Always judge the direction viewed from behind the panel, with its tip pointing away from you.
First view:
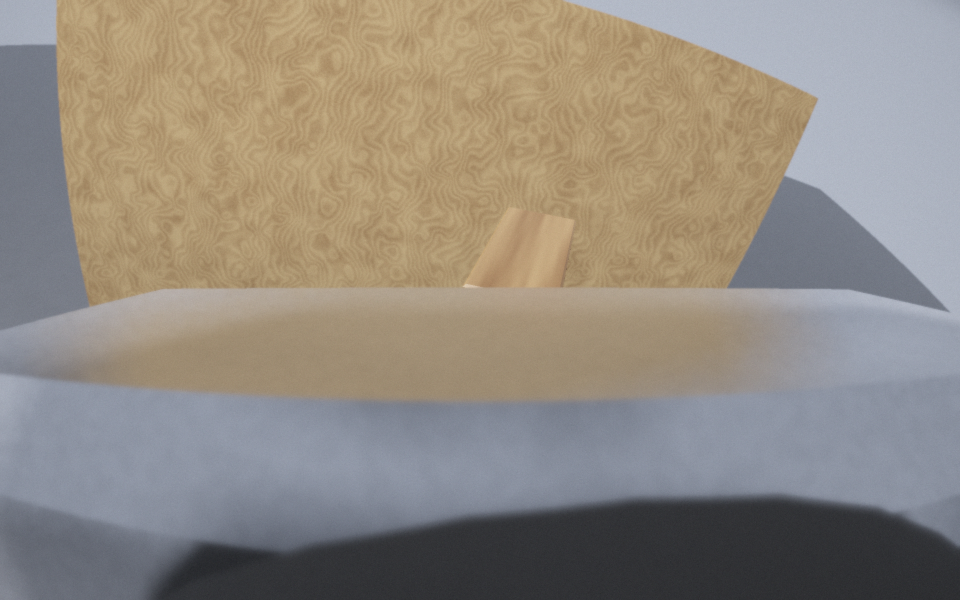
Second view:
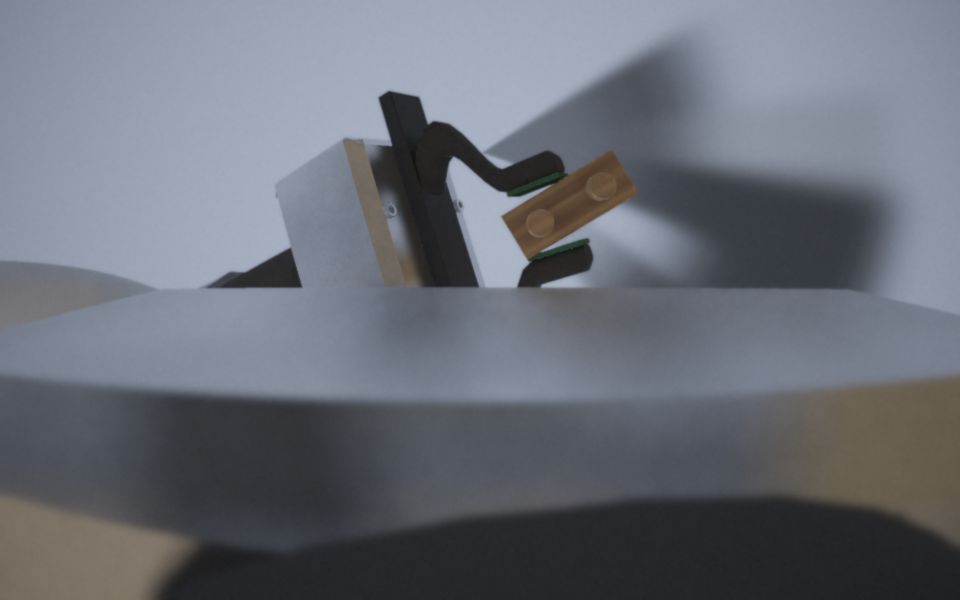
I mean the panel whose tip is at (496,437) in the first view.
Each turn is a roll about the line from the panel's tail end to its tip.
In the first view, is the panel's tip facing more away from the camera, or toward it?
Away
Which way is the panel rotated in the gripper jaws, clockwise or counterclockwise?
Clockwise
